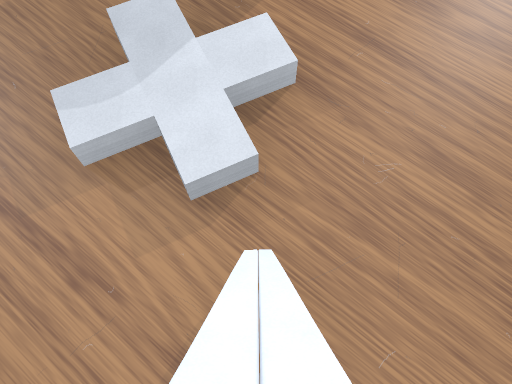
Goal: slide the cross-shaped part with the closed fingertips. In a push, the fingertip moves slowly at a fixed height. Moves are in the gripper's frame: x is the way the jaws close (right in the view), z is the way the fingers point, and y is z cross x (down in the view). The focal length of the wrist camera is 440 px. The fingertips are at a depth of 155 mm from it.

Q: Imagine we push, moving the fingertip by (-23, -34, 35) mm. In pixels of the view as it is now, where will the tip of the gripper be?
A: (197, 143)

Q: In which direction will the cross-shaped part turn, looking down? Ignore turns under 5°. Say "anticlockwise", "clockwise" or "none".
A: none

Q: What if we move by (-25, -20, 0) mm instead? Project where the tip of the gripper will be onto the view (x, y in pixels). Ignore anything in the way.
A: (183, 210)

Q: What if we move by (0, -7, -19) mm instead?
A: (258, 273)

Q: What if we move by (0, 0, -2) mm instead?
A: (258, 264)

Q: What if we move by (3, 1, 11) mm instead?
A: (267, 250)
